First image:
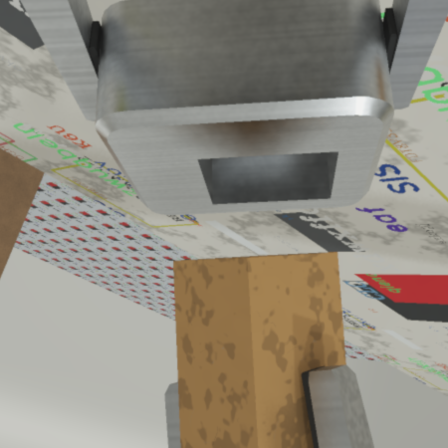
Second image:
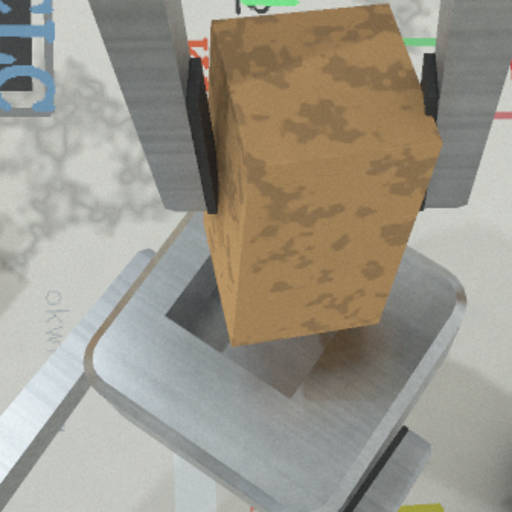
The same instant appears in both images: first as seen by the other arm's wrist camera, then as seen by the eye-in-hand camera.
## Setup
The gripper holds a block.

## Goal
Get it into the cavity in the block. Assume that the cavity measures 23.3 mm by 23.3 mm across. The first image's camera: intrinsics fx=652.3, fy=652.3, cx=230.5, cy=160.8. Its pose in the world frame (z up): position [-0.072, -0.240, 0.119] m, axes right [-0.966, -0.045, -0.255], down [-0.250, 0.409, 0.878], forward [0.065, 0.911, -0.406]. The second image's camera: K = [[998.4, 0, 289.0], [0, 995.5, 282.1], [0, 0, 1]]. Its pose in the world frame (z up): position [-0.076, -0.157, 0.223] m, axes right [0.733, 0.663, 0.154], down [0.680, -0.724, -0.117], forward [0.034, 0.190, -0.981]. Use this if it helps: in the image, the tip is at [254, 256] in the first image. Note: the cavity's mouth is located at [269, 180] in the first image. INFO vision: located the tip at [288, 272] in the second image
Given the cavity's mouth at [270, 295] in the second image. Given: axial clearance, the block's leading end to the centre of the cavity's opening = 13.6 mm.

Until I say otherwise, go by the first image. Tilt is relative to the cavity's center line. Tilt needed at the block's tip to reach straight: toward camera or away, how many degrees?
Away, 15°
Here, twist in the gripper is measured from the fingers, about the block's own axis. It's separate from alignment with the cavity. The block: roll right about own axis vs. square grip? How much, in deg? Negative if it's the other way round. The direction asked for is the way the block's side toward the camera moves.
-14
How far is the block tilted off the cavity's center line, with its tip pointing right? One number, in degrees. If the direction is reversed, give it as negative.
-1
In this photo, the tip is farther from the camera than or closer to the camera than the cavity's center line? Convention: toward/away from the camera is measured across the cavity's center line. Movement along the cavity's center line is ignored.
Farther
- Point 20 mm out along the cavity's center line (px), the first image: [275, 290]
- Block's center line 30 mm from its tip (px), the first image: [264, 435]
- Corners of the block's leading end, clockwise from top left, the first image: [172, 260], [259, 255], [337, 251], [247, 256]
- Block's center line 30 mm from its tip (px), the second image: [313, 135]
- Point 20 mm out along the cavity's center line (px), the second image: [261, 249]
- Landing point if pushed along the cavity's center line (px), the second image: [292, 301]
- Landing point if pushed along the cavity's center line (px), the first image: [251, 183]
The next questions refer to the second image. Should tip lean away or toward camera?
away
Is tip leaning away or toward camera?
toward
